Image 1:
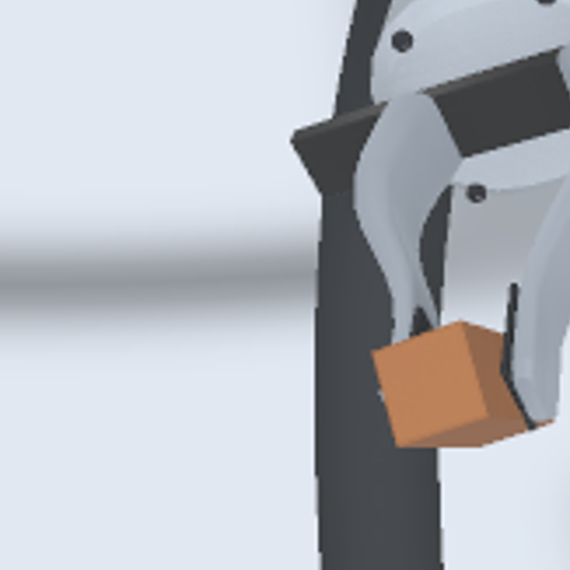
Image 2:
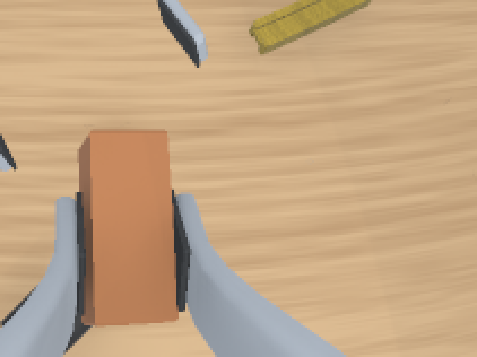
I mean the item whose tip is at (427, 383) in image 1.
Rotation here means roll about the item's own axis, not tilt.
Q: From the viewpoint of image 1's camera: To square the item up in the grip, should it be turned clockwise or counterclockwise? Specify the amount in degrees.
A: Clockwise, 7.0 degrees
